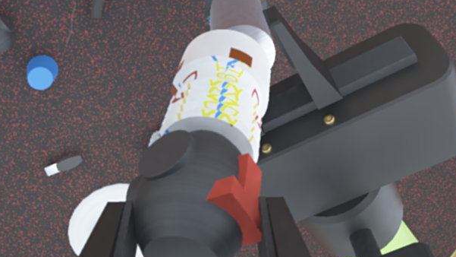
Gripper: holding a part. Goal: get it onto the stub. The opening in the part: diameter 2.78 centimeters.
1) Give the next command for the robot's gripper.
Tilt the part's rear end 9.6° right and 5.5° closer to the camera, pivoting on its leading end. Shift the part 6.9 mm right and 2.6 mm farther from the camera. Then slide it straight on.
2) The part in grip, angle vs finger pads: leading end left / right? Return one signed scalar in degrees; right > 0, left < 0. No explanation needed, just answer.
9.6
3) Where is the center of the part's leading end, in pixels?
[226, 68]
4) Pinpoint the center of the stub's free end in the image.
[242, 55]
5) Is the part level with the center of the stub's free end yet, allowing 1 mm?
No
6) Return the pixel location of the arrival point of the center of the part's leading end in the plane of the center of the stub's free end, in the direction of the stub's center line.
[224, 51]
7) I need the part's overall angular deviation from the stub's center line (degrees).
11.0°
